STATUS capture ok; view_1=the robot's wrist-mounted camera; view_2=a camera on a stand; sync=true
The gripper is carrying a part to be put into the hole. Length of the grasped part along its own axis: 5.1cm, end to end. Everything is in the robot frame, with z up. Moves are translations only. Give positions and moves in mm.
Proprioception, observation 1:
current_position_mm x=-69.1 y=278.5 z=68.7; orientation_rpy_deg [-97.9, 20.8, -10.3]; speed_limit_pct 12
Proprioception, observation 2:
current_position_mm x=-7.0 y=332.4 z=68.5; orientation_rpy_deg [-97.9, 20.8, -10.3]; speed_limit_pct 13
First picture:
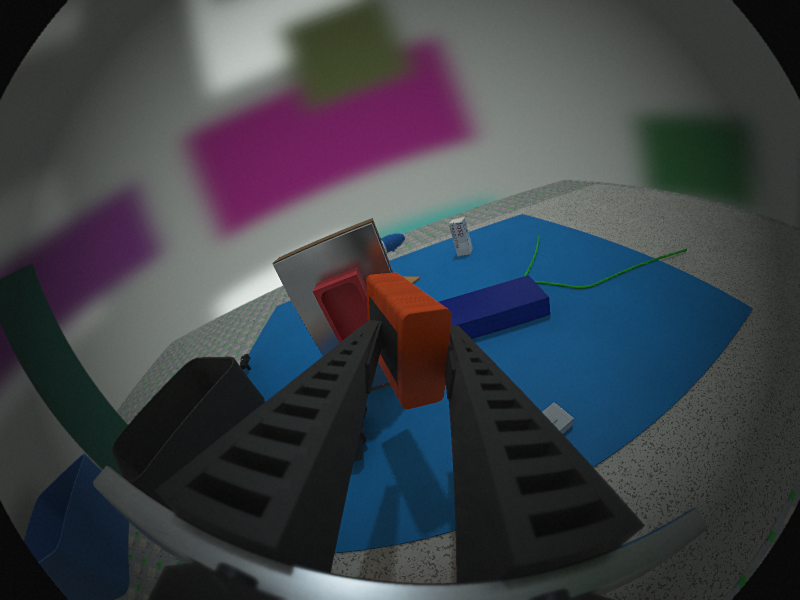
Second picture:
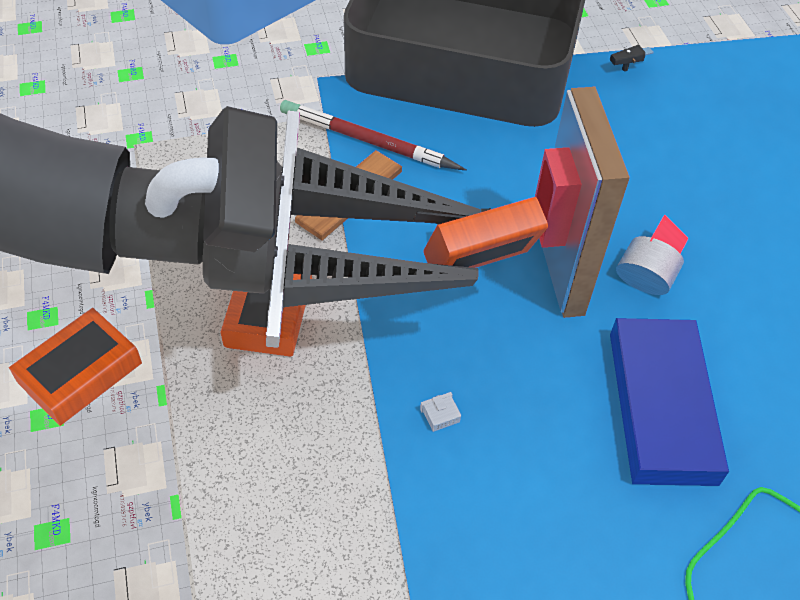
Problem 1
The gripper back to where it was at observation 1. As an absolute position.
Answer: x=-69.1 y=278.5 z=68.7
